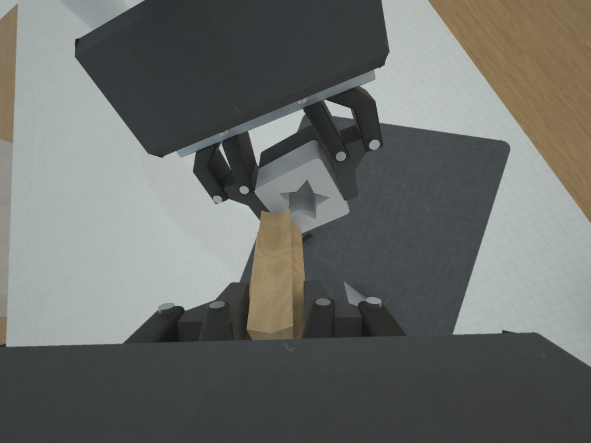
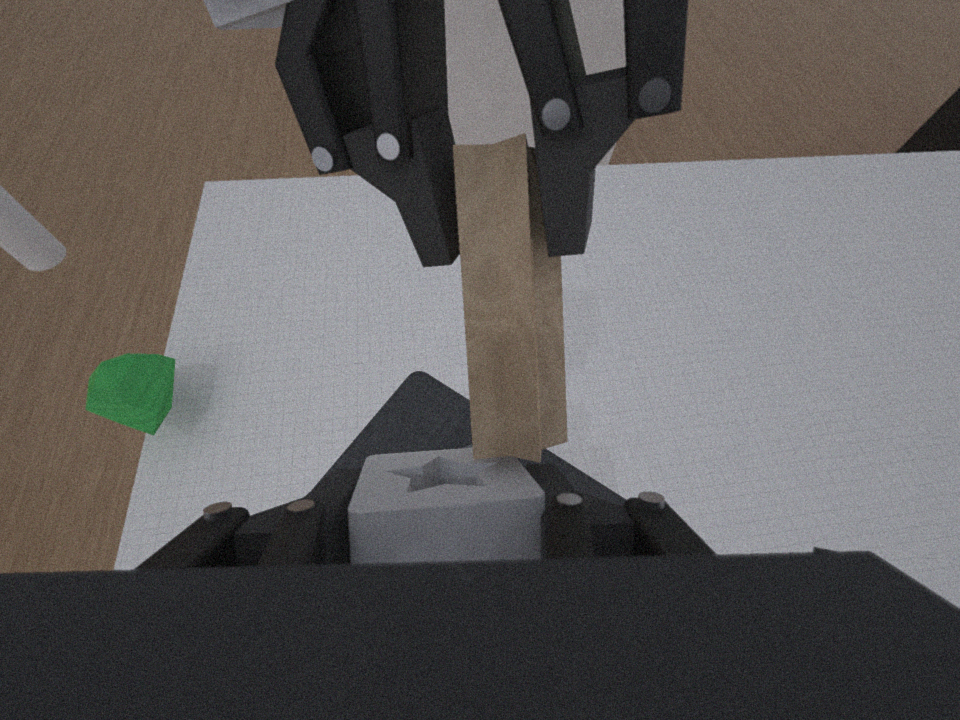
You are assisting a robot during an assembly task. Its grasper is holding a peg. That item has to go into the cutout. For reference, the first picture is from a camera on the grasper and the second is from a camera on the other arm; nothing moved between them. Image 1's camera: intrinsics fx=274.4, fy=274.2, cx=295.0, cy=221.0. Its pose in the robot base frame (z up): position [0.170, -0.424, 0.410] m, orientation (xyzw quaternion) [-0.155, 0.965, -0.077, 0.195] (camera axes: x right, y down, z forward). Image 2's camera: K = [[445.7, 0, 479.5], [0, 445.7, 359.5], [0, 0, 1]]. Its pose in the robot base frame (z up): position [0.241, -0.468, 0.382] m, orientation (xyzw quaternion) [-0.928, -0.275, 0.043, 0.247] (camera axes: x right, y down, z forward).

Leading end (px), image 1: (278, 225)
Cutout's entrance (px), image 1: (303, 201)
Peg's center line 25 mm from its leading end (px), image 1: (277, 258)
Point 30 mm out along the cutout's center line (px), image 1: (306, 244)
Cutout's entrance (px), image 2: (443, 472)
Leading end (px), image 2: (515, 445)
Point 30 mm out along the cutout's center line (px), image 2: (437, 337)
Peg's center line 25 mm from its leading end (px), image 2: (509, 340)
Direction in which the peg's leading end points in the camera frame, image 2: [0.06, 0.99, 0.13]
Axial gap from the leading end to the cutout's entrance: 3.8 mm
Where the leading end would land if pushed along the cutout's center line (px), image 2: (515, 461)
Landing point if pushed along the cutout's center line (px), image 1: (278, 220)
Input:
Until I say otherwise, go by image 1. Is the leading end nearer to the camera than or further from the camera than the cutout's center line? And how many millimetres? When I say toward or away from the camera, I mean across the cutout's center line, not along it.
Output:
12.1 mm further
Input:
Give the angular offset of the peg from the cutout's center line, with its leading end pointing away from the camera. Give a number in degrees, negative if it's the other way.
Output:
4
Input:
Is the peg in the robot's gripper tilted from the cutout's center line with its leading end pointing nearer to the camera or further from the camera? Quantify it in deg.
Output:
4° further
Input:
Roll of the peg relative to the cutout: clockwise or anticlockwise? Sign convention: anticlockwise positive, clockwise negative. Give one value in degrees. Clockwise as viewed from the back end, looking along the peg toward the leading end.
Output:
-25
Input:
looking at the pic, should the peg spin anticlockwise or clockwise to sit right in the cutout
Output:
anticlockwise
